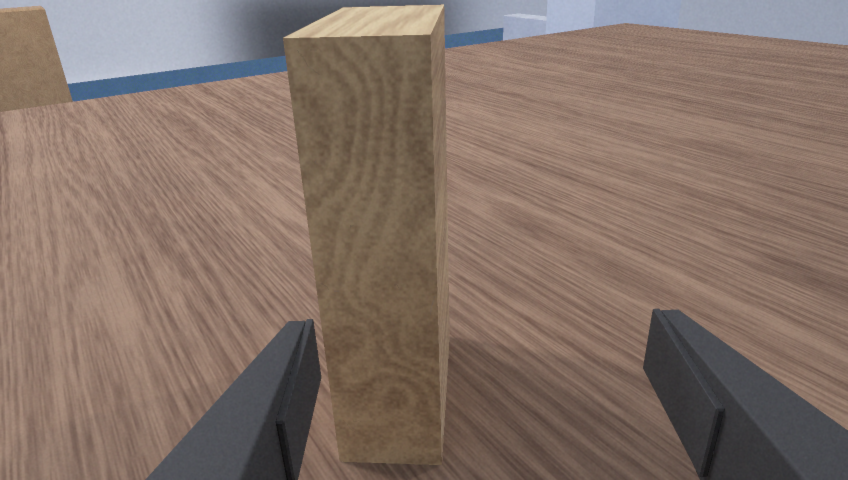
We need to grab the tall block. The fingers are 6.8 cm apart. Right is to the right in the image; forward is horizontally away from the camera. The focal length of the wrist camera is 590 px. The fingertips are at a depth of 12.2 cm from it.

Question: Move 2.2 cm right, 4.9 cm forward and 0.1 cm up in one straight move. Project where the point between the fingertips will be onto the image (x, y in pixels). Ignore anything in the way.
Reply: (544, 233)

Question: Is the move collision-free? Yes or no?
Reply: No
